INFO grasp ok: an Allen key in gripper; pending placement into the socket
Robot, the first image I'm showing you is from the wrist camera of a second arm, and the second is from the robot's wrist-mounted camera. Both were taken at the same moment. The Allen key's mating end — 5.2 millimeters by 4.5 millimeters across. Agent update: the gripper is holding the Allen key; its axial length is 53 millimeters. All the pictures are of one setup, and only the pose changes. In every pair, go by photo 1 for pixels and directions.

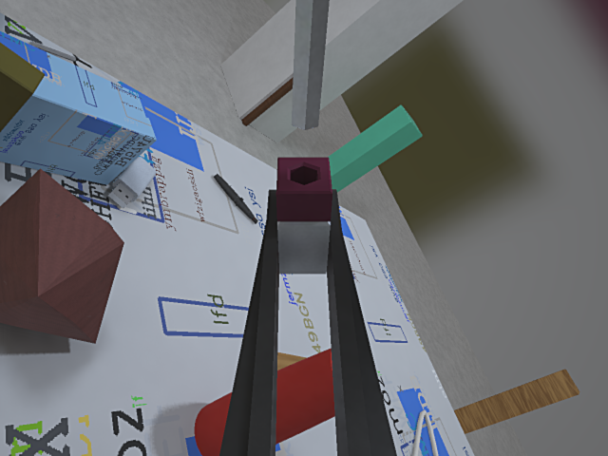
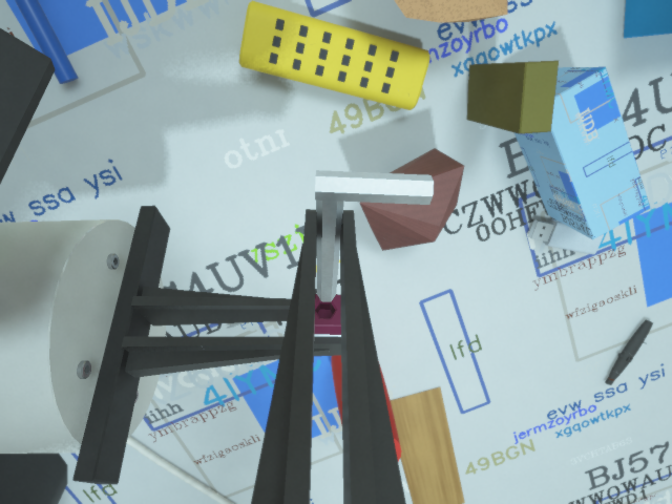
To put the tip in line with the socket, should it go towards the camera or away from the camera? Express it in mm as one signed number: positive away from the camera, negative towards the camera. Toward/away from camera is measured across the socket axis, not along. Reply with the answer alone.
-0.1
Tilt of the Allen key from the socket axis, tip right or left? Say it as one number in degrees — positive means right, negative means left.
-2
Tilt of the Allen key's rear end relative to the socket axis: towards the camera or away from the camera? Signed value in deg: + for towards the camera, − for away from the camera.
0
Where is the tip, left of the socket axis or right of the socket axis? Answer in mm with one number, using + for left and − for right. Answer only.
0.0
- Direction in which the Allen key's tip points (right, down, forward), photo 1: [-0.05, 0.70, 0.71]

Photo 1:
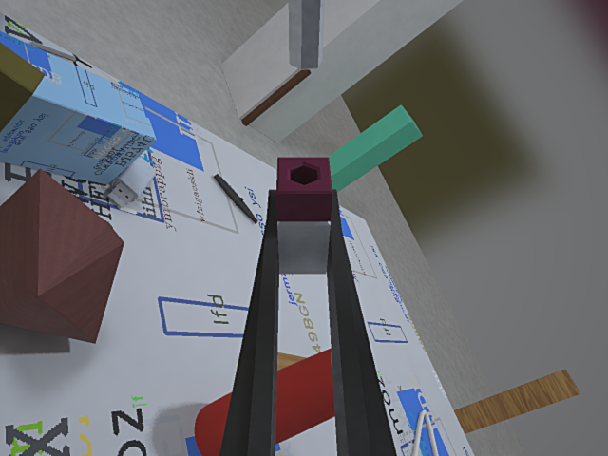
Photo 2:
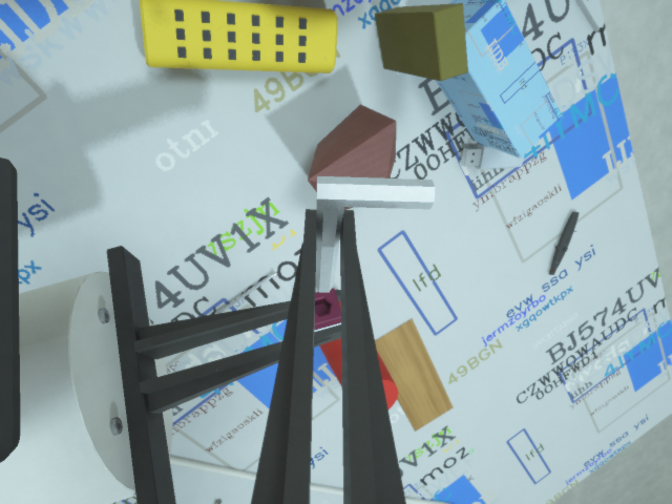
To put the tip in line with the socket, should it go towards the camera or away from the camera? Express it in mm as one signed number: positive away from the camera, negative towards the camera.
-0.2
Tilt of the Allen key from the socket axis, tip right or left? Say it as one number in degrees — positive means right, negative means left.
0
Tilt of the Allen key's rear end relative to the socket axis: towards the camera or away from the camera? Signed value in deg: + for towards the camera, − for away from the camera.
0
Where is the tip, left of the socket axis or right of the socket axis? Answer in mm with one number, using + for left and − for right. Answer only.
0.0
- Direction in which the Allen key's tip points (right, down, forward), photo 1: [-0.01, 0.71, 0.70]

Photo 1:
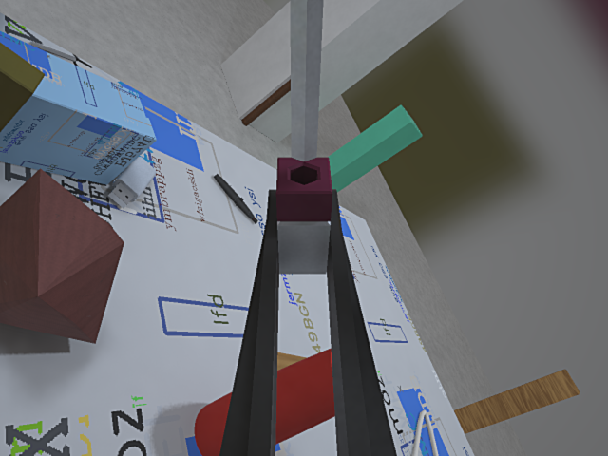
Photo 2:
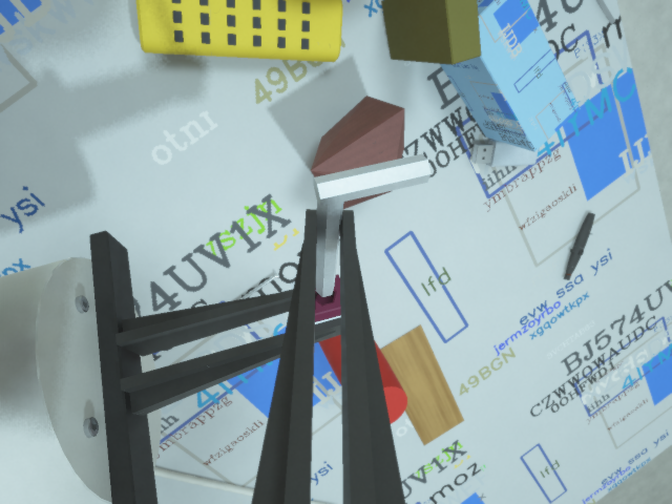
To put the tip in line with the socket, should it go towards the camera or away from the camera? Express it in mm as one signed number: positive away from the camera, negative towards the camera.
0.0
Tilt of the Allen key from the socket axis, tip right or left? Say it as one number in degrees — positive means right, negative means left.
0
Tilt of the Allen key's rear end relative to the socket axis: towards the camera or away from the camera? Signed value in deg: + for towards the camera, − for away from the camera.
0
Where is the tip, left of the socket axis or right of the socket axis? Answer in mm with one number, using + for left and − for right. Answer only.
0.1
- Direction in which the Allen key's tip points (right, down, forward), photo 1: [-0.01, 0.71, 0.70]

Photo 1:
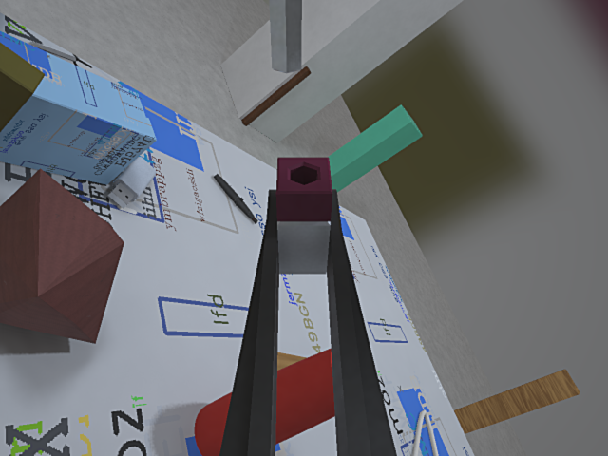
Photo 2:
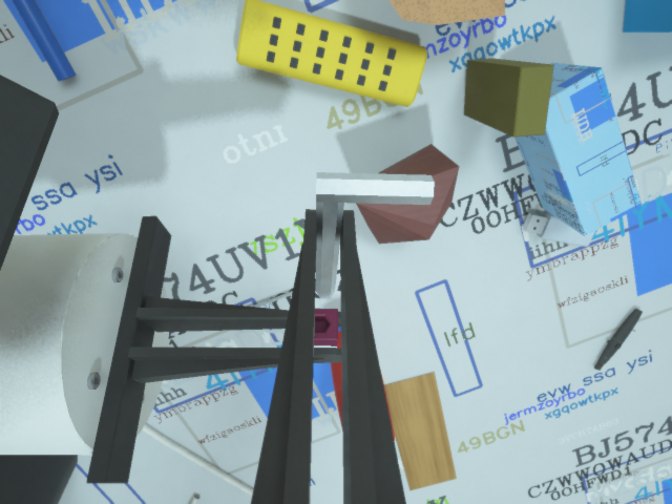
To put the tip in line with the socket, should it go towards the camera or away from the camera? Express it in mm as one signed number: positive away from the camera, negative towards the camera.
-1.2
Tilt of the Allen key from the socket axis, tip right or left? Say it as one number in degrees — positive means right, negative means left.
0
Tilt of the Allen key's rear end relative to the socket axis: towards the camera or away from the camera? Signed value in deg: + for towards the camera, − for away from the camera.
0
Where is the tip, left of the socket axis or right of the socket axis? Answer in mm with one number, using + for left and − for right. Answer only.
2.9
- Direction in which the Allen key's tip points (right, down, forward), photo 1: [-0.01, 0.71, 0.70]

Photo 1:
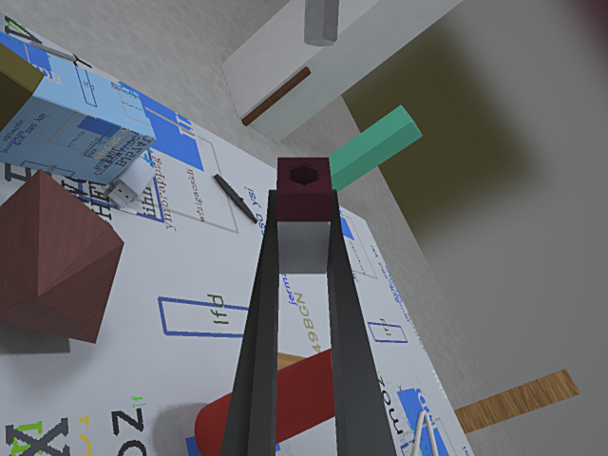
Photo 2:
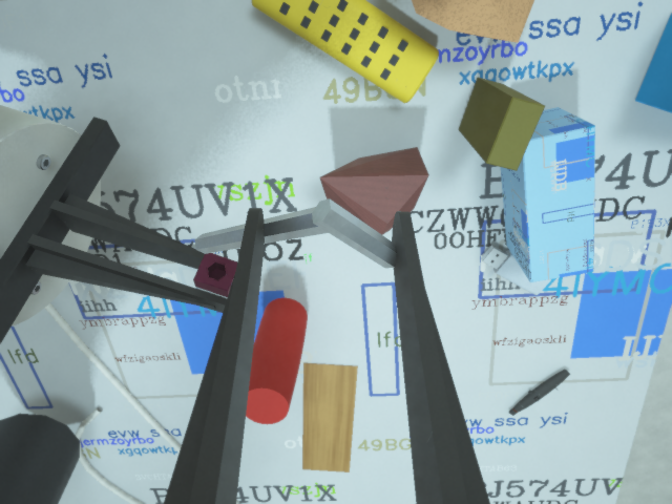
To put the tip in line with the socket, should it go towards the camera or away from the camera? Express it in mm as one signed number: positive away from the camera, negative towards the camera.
1.5
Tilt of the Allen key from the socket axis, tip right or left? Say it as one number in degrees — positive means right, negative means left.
-1
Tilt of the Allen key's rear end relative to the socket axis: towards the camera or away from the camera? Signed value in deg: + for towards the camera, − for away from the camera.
-35
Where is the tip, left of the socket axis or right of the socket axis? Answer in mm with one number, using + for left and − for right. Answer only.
-2.0
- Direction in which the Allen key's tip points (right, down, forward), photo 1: [-0.04, 0.98, 0.18]
